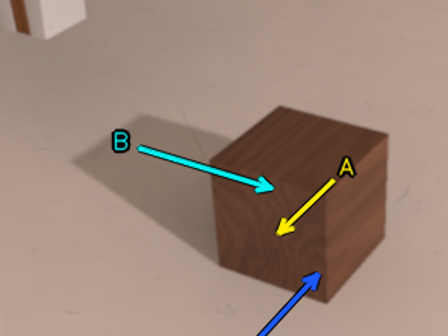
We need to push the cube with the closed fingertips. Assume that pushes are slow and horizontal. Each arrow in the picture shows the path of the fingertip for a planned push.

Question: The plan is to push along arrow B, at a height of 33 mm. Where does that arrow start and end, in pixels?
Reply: From (140, 148) to (270, 188)

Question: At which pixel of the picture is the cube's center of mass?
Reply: (302, 201)

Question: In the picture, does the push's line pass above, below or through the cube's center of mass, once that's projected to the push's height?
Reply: Below it

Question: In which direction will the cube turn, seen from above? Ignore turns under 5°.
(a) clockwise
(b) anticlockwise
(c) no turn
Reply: b
